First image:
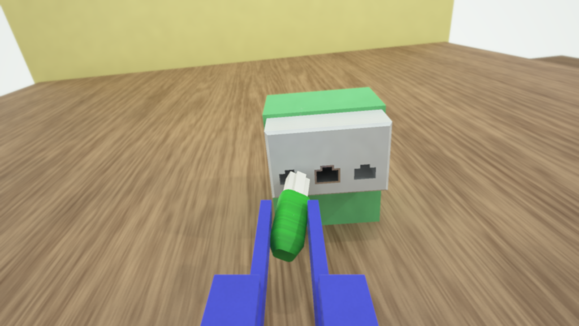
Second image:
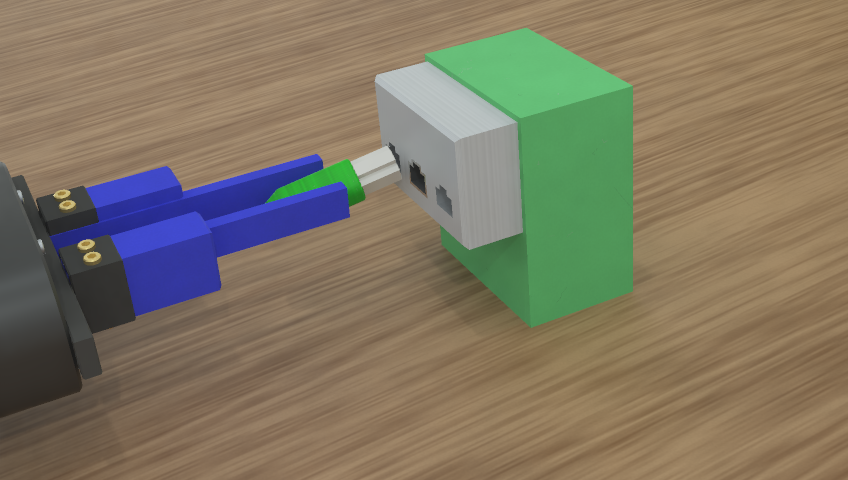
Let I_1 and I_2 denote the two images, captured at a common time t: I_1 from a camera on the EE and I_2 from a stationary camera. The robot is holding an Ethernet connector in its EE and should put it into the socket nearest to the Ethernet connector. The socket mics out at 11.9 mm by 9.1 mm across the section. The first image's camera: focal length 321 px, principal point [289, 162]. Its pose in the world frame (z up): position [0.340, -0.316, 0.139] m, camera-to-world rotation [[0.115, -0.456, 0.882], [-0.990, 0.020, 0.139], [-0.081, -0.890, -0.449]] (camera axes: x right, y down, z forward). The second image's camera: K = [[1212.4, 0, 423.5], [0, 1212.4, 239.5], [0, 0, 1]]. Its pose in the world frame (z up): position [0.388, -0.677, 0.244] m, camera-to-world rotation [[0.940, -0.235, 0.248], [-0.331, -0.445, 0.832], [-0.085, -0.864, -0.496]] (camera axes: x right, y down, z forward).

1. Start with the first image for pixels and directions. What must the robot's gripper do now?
Tilt the Ethernet connector's back end 9° right and 14° closer to the camera, pivoting on its tip. Roll it 28° counterclockwise, as seen from its back end. Move the Ethernet connector 4.2 mm left and 0.6 mm farther from the camera. Then guide it straight in.
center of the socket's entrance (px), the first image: [290, 178]
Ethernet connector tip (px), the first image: [297, 178]
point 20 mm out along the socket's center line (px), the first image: [290, 198]
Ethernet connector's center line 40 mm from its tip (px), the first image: [287, 238]
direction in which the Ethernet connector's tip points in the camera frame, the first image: [0.14, -0.65, 0.75]
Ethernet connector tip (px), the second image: [395, 162]
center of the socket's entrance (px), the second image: [393, 157]
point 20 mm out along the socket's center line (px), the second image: [343, 172]
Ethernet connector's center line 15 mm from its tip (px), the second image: [357, 178]
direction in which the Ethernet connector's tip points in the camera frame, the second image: [0.91, -0.41, 0.08]
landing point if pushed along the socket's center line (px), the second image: [398, 161]
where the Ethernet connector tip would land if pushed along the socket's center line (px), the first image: [297, 177]
